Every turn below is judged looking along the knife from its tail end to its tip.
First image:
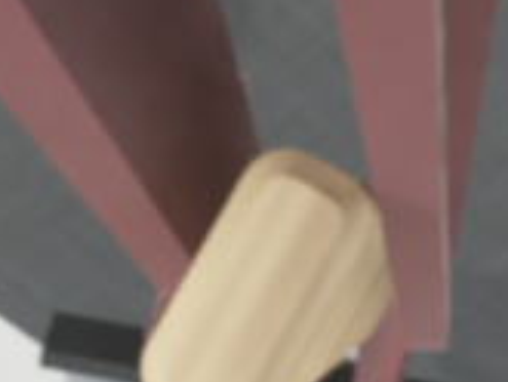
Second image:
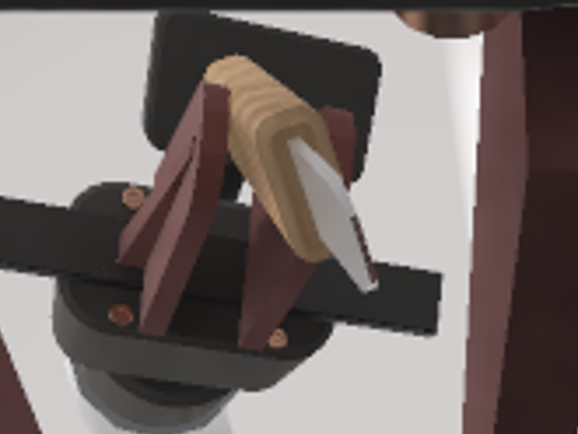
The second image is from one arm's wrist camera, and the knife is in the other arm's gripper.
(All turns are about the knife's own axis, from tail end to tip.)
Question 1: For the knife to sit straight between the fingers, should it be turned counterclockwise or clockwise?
Counterclockwise
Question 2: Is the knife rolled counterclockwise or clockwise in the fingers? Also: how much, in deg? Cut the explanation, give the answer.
30° clockwise
